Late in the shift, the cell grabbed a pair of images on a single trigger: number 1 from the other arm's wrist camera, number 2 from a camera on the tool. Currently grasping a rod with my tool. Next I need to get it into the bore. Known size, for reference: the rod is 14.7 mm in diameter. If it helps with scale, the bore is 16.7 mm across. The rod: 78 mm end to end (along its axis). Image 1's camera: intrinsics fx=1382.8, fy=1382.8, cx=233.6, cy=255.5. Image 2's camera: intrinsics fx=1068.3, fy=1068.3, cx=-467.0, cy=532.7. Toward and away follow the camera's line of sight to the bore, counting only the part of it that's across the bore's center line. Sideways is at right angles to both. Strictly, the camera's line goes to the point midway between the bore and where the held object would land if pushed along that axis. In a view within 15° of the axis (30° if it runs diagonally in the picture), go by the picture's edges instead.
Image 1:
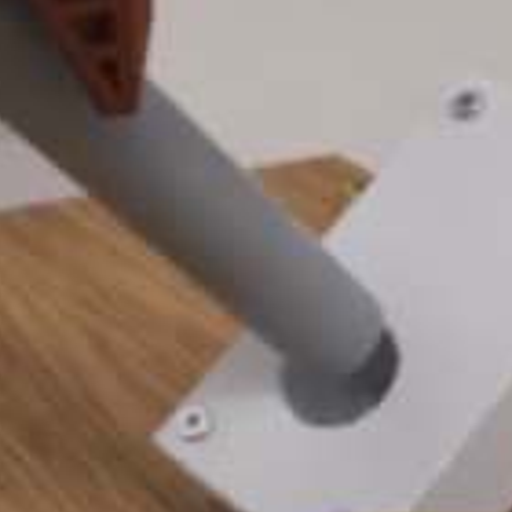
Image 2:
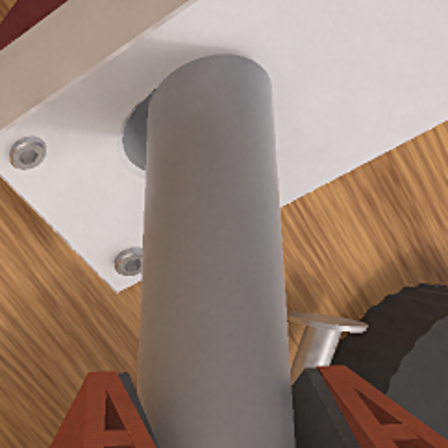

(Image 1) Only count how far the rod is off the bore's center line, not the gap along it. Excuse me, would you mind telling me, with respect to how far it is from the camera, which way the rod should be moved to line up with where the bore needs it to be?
Nearer the camera
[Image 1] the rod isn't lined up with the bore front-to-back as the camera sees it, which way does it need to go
forward, toward the camera
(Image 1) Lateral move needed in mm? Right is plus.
-3.0 mm
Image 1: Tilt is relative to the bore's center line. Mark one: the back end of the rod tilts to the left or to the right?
left
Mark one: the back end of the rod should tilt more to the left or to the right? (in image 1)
right
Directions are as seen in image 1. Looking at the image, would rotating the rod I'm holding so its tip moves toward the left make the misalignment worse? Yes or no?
No
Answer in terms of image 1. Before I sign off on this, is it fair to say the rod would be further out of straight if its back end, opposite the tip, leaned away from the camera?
Yes
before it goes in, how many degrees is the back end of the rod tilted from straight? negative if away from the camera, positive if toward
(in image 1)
-5°
